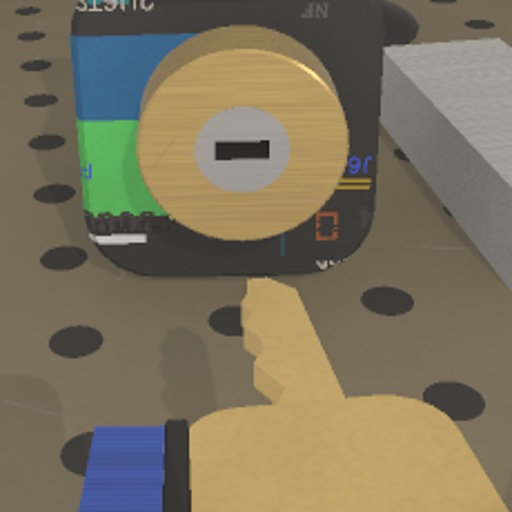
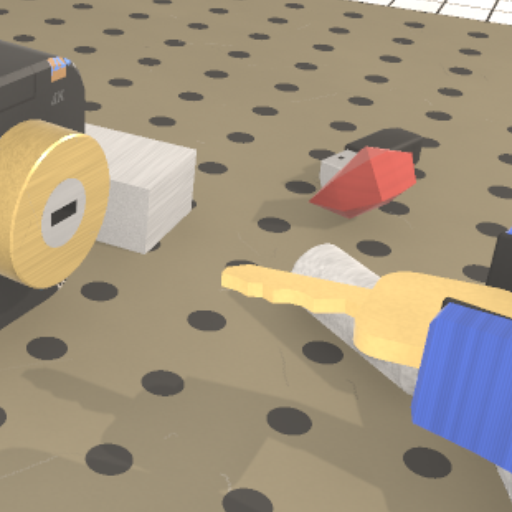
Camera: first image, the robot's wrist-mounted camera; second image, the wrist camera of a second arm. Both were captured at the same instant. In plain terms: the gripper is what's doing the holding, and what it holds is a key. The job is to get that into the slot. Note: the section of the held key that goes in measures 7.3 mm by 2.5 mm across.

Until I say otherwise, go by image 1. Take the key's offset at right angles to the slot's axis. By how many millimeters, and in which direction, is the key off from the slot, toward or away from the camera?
0.8 mm away from the camera
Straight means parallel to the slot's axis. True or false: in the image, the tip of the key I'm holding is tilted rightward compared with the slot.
False
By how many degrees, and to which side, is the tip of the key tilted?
7.2° to the left
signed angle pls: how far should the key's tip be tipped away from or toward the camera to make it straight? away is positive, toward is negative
-4.5°
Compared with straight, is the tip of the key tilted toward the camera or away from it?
The tip is tilted 4.5° away from the camera.
